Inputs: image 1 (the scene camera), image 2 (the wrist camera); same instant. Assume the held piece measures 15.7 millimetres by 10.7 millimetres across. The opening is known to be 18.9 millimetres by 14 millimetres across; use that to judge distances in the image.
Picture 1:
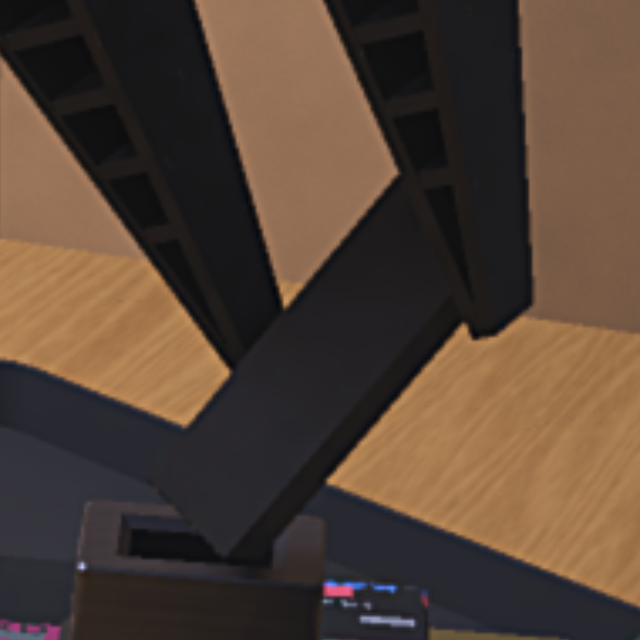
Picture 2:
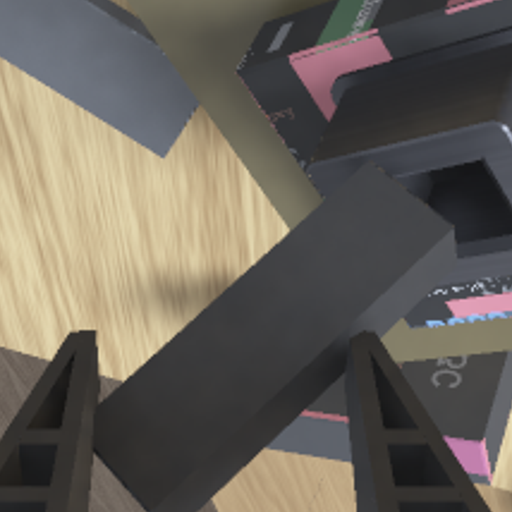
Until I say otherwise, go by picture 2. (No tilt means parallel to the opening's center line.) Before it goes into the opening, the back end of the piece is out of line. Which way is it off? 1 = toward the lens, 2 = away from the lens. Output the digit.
2

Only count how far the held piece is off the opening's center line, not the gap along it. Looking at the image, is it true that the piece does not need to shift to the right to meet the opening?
No

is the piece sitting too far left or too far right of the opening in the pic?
too far left

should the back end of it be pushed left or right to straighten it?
right

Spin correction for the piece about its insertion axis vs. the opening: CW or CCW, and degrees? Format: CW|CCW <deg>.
CCW 32

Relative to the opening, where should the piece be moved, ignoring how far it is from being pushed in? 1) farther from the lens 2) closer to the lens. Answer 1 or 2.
1
